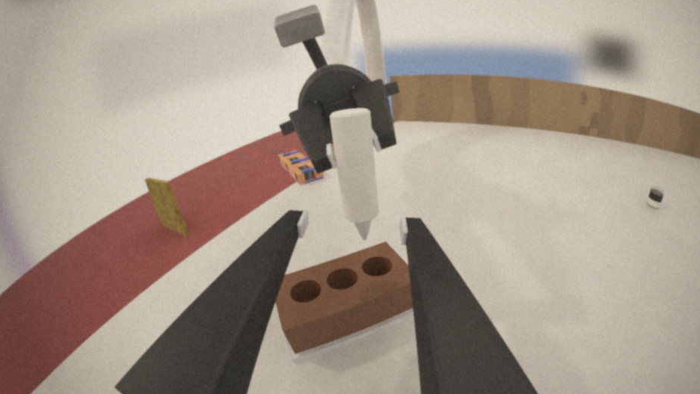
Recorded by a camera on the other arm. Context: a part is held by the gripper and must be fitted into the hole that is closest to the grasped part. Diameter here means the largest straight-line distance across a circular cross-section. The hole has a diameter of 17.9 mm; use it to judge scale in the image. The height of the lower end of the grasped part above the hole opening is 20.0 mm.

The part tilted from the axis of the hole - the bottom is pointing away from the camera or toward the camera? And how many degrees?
0 degrees
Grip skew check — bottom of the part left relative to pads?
Yes
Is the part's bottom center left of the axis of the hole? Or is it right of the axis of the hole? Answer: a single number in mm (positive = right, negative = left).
-5.1
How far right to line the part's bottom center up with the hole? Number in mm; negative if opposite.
5.1
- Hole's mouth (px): (376, 265)
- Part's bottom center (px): (364, 238)
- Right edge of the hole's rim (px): (392, 264)
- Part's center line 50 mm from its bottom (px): (353, 148)
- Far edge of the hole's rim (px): (375, 256)
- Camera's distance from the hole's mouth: 16.1 cm
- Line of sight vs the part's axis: 56 degrees
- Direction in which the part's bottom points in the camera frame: [0.08, 0.89, 0.44]
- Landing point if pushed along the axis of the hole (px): (368, 266)
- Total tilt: 0 degrees
